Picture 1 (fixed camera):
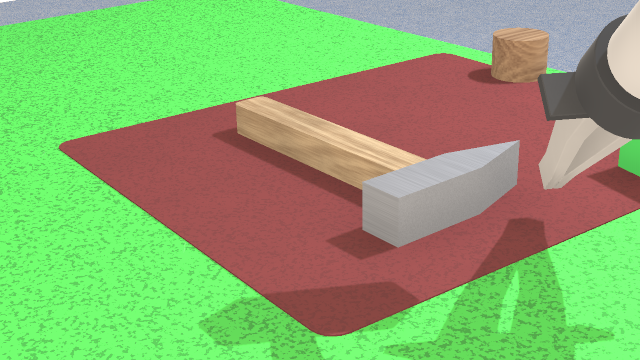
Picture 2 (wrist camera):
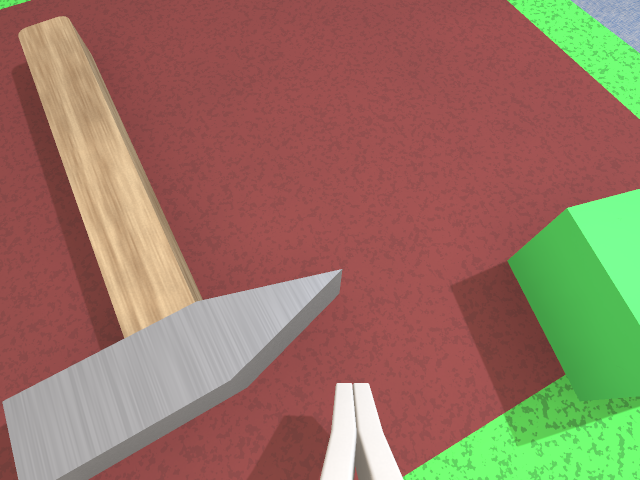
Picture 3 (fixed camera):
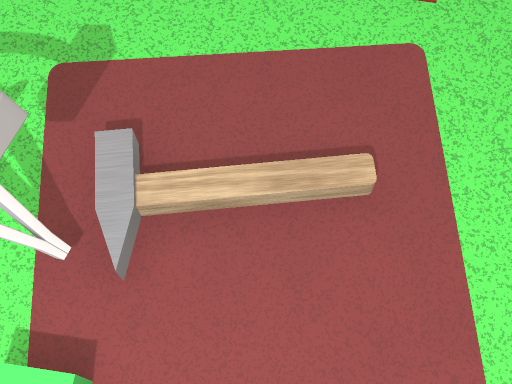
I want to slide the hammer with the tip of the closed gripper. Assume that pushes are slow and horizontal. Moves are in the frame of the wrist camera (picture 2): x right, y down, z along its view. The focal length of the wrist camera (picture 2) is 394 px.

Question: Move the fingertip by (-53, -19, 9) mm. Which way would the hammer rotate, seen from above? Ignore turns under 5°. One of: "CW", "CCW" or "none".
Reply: CCW
